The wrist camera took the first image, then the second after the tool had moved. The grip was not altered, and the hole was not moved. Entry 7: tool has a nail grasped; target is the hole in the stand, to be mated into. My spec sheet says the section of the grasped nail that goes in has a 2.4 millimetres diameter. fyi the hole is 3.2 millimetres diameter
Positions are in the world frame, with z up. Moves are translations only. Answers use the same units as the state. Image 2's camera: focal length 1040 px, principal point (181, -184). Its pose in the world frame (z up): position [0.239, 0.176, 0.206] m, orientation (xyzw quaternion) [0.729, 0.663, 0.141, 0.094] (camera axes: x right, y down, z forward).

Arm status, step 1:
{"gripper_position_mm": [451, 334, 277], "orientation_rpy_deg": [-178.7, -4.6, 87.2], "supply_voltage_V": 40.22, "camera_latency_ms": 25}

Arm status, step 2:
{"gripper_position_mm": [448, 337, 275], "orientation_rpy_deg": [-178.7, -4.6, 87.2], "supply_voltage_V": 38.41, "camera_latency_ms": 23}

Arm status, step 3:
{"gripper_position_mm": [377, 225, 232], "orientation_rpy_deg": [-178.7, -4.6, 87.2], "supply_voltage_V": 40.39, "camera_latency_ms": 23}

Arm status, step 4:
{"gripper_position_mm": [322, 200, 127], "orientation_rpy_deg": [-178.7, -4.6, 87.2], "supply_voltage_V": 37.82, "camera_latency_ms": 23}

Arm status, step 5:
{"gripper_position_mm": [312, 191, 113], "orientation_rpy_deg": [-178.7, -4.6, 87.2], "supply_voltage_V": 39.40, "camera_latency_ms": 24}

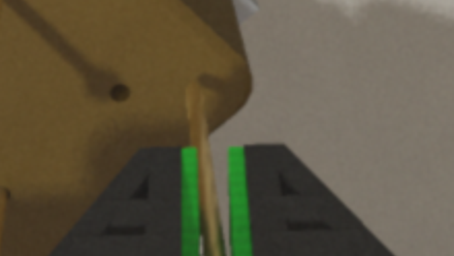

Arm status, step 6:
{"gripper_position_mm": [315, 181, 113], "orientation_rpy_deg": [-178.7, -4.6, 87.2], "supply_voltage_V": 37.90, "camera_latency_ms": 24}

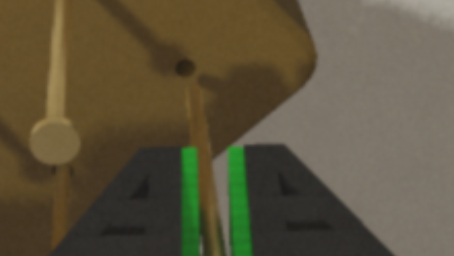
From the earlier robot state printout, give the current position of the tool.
[315, 181, 113]

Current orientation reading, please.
[-178.7, -4.6, 87.2]

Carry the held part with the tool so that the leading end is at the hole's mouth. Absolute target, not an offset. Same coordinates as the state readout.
[315, 180, 110]
